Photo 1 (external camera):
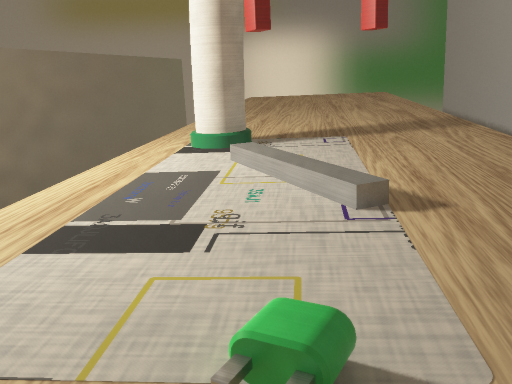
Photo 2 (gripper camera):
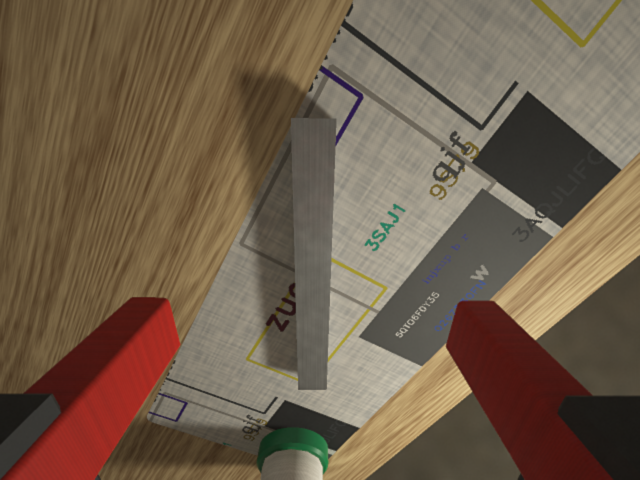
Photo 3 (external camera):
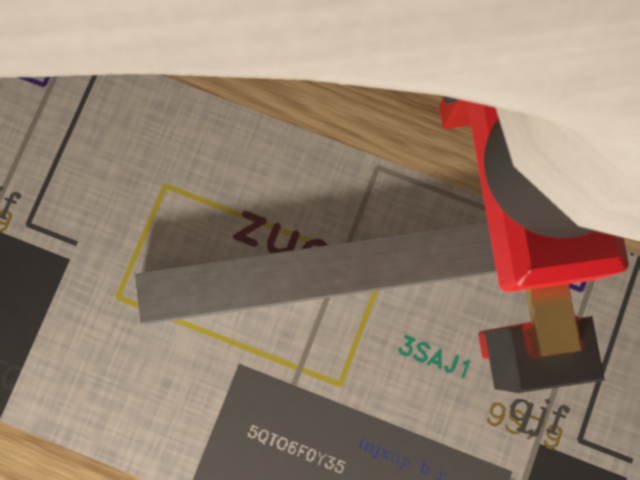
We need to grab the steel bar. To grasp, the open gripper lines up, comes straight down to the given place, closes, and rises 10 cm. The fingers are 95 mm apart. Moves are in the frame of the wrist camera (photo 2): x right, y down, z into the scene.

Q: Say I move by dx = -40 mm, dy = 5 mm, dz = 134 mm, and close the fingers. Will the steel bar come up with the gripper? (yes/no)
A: no
